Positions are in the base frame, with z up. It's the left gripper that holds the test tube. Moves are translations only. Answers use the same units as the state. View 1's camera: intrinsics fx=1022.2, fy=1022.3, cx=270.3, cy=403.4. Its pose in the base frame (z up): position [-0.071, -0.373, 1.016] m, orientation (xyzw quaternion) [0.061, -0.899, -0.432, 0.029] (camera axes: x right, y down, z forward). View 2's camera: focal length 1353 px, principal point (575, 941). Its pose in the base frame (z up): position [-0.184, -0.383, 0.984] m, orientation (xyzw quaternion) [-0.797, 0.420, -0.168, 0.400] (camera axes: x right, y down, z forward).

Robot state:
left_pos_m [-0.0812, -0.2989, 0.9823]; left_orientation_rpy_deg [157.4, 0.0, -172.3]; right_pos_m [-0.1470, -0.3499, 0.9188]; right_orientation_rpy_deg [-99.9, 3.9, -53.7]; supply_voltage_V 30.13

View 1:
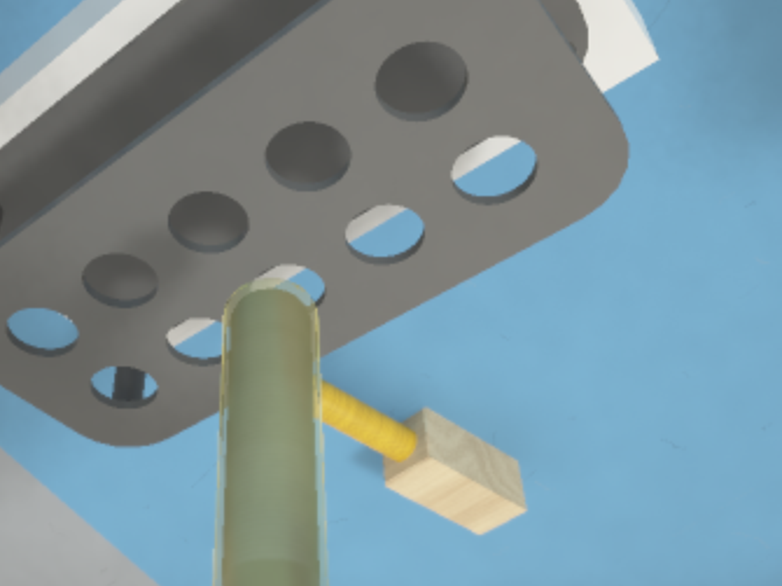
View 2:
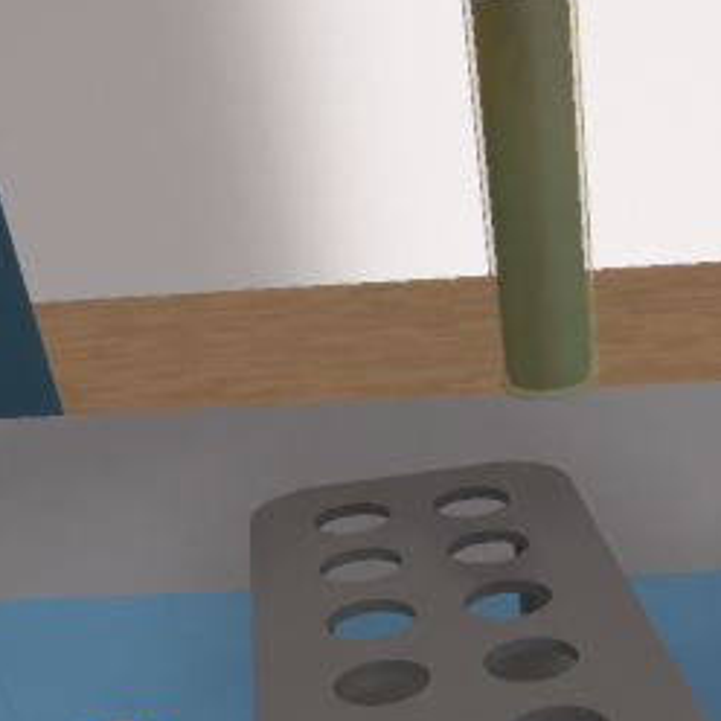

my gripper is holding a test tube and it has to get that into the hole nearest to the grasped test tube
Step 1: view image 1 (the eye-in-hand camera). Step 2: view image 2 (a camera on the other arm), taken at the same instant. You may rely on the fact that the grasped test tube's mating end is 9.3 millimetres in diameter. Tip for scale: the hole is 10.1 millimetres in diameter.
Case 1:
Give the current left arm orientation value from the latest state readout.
[157.4, 0.0, -172.3]
